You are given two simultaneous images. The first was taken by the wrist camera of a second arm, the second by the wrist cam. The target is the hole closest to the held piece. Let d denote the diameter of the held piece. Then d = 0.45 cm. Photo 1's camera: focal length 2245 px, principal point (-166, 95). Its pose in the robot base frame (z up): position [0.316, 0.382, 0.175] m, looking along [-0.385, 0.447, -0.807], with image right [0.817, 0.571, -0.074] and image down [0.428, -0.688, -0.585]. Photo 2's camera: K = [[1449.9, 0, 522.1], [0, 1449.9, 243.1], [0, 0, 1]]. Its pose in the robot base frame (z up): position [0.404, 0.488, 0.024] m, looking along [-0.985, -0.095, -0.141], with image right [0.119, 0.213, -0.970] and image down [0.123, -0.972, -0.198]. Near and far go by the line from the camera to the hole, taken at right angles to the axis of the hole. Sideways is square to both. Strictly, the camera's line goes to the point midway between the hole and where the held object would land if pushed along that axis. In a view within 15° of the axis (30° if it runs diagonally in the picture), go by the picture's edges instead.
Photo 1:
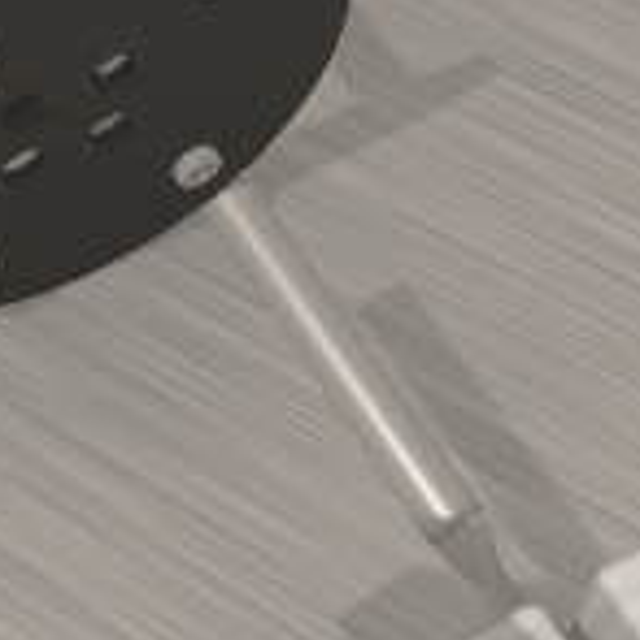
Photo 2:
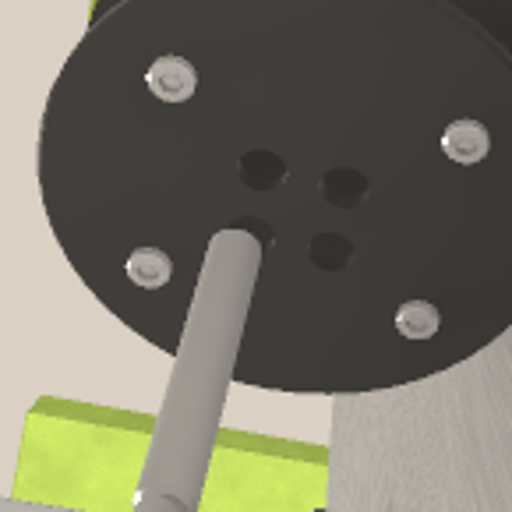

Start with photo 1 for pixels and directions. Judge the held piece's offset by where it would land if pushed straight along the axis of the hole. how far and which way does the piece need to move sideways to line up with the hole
1.8 mm left

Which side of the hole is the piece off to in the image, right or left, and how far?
Right, 1.8 mm

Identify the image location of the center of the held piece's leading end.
(228, 199)

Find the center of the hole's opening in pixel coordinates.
(114, 75)

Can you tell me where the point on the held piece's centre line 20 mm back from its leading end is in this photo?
(373, 408)

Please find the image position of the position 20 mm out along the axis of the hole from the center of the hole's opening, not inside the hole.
(244, 265)

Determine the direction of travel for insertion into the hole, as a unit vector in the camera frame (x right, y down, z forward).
[-0.41, -0.72, 0.56]

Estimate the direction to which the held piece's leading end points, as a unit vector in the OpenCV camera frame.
[-0.41, -0.72, 0.56]

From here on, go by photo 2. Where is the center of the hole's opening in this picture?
(262, 170)

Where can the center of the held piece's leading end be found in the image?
(236, 246)

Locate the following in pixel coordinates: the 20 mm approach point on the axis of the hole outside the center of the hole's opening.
(226, 303)

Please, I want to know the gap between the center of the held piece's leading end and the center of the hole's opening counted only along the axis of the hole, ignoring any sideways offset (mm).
14.5 mm

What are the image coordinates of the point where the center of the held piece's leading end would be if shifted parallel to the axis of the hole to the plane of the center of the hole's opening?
(261, 154)

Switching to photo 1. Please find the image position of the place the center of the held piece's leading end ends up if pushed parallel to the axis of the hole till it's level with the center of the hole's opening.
(135, 64)

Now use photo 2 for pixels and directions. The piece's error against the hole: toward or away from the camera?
Toward
